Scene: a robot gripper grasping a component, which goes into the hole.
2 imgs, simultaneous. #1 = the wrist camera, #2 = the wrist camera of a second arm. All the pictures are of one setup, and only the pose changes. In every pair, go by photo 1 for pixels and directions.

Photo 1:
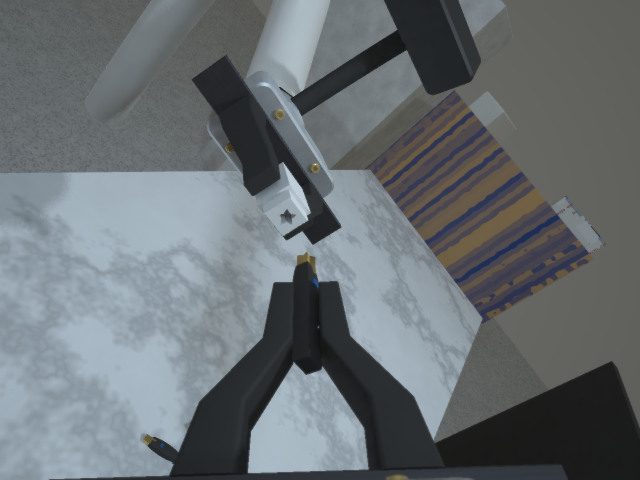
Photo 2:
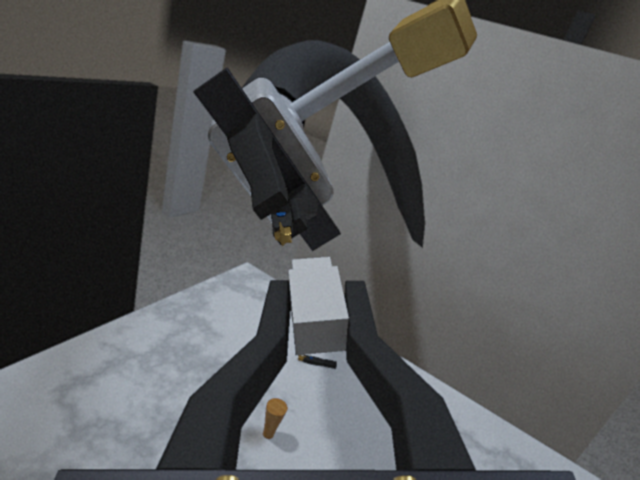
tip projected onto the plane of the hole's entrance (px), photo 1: [298, 232]

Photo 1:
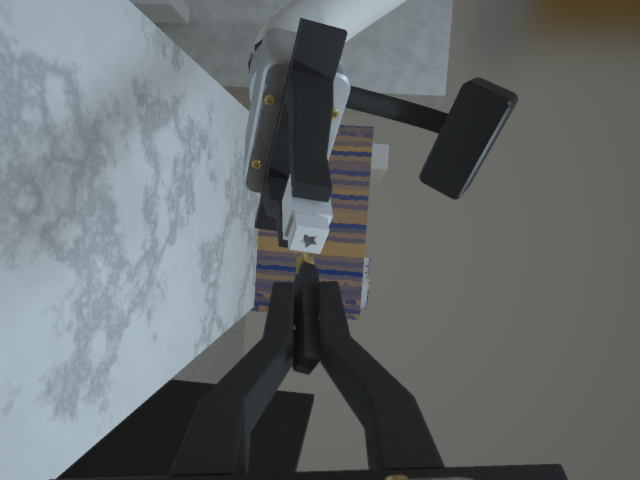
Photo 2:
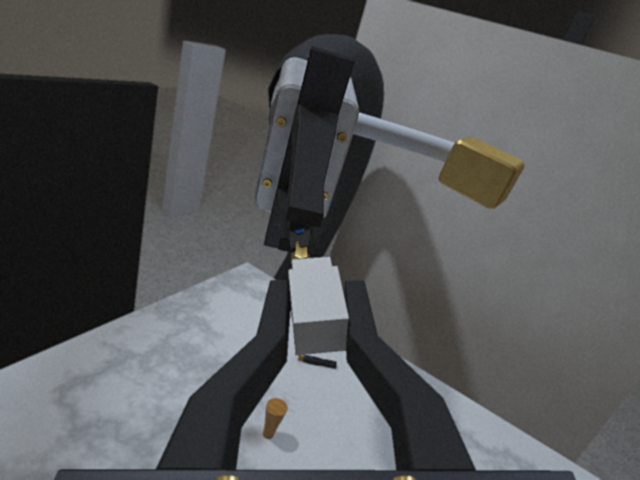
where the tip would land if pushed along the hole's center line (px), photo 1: [304, 246]

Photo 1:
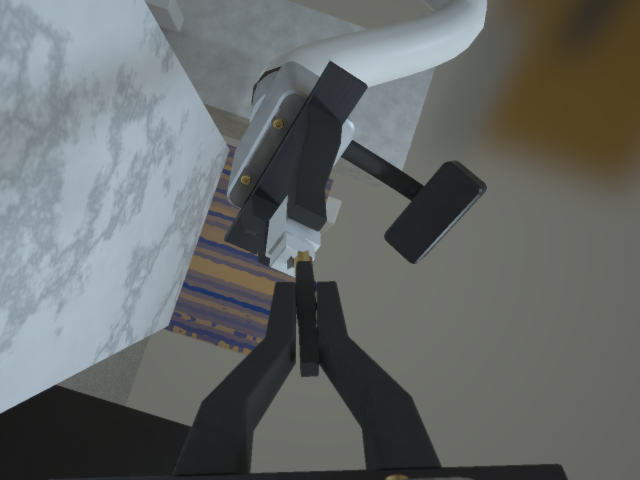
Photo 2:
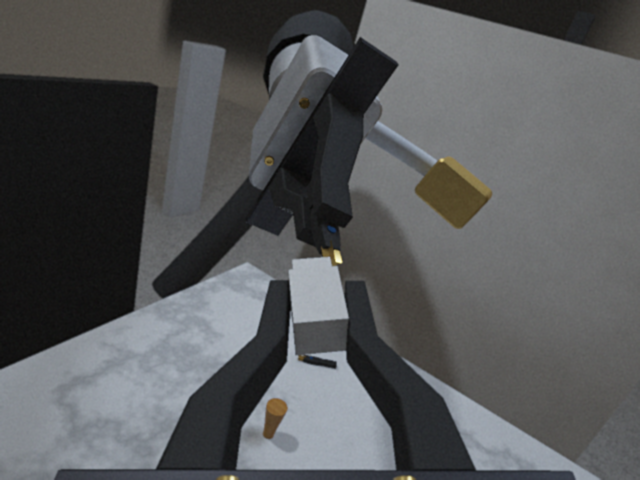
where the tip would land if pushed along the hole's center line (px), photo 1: [303, 250]

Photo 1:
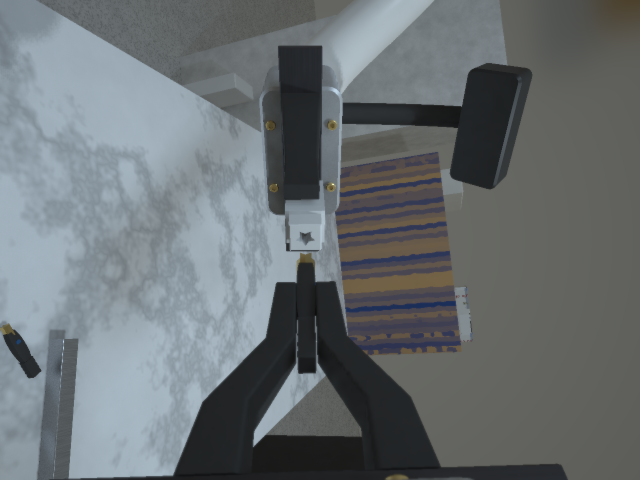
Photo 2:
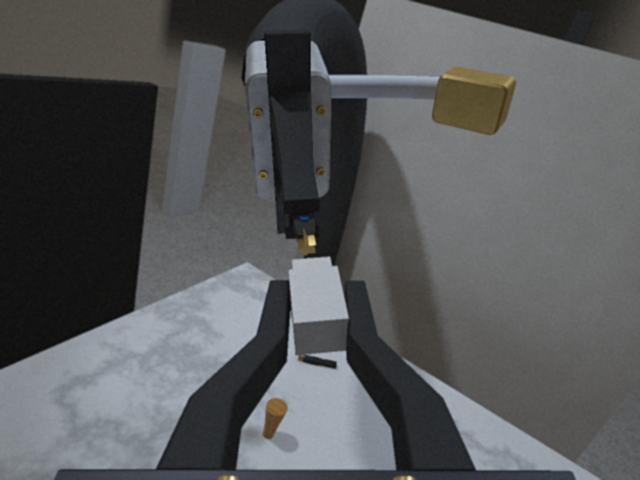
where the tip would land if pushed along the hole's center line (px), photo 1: [305, 238]

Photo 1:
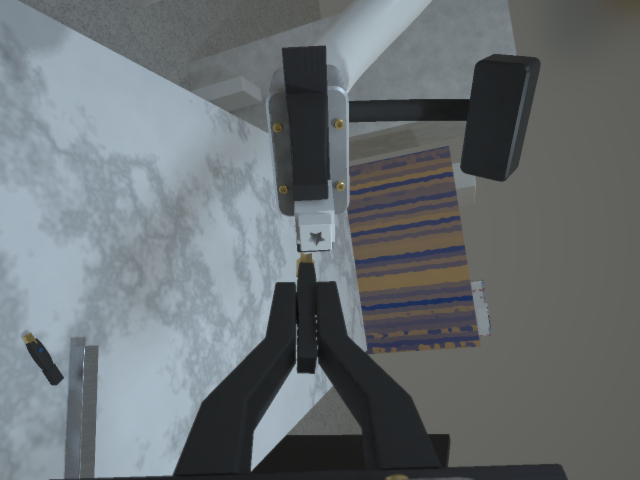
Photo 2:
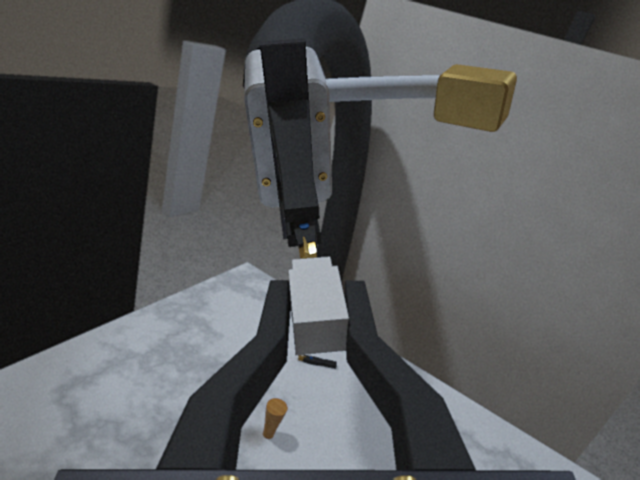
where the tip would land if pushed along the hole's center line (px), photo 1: [305, 238]
